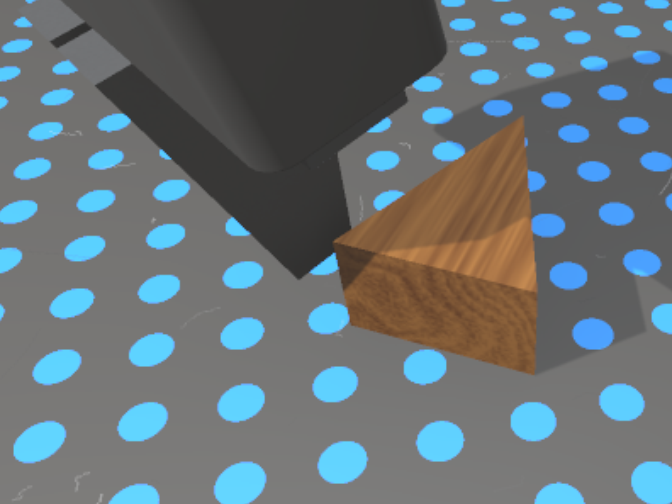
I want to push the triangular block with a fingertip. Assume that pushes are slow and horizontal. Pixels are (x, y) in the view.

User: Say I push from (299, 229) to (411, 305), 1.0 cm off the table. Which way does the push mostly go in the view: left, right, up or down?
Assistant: right

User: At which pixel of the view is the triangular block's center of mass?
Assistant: (469, 251)

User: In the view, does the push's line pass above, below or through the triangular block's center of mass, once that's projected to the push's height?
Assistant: Below it

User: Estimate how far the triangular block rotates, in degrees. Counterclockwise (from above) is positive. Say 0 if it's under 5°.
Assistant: 39
